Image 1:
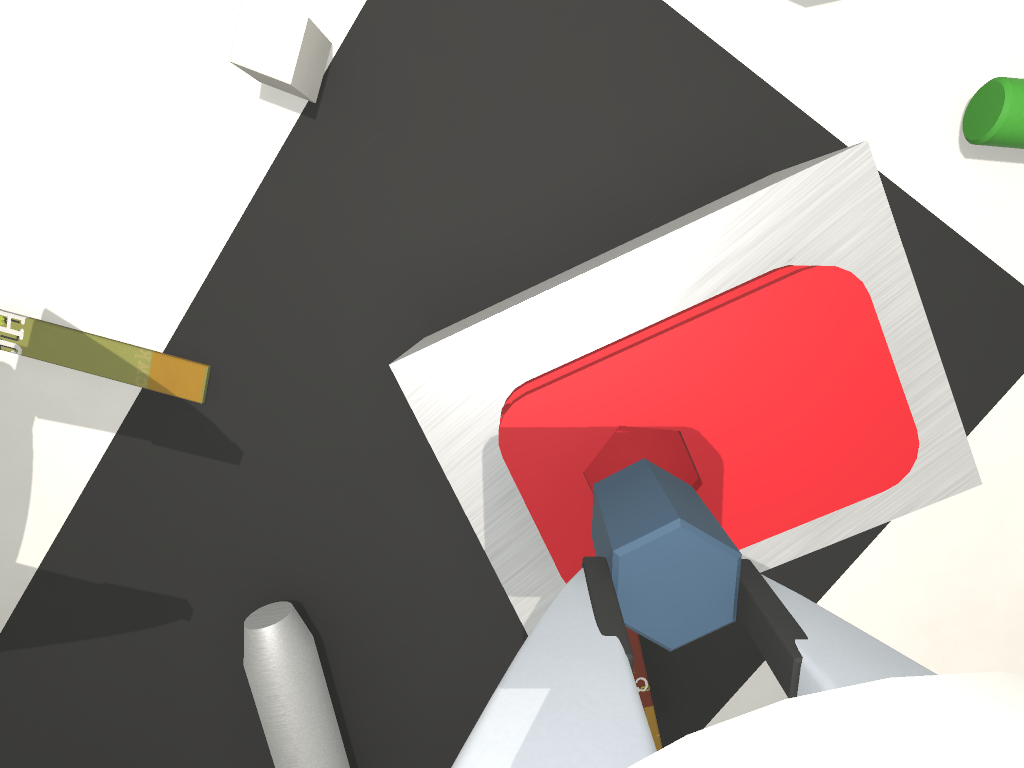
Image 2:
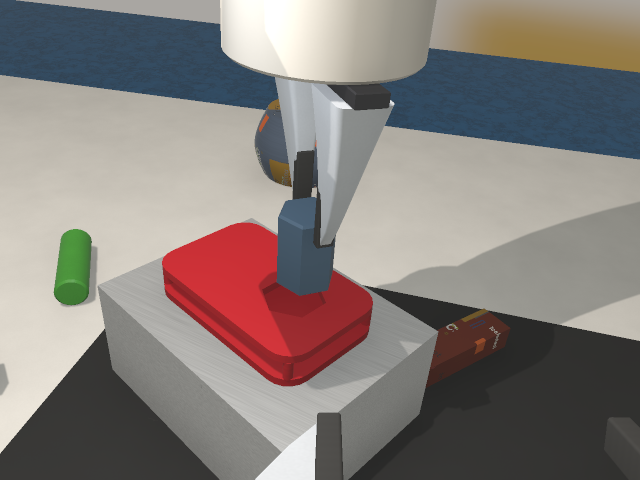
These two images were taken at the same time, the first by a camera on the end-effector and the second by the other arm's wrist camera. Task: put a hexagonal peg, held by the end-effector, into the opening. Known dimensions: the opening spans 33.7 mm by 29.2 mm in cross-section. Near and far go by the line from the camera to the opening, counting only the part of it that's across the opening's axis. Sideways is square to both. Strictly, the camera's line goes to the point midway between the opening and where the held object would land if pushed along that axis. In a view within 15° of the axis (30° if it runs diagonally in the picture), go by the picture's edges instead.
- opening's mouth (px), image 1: [642, 478]
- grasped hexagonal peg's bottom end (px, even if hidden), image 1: [640, 509]
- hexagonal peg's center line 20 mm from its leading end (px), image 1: [656, 544]
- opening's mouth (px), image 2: [293, 296]
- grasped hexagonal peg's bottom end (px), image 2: [304, 279]
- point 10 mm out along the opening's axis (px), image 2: [294, 280]
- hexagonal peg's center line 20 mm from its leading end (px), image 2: [306, 245]
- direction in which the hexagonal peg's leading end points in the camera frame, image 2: [-0.06, 0.83, 0.56]
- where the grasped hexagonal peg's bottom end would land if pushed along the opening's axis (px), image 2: [303, 297]
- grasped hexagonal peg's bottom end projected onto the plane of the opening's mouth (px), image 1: [632, 492]

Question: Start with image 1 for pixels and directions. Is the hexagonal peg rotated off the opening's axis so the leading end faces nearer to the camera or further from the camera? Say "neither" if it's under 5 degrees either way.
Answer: neither

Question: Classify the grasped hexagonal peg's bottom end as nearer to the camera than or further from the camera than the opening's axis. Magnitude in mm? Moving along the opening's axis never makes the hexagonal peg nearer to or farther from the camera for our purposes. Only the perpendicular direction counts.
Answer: 2.6 mm further

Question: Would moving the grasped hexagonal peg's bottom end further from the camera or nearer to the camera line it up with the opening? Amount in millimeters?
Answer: 2.6 mm nearer

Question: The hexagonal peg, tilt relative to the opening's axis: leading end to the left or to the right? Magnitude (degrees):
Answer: 0 degrees
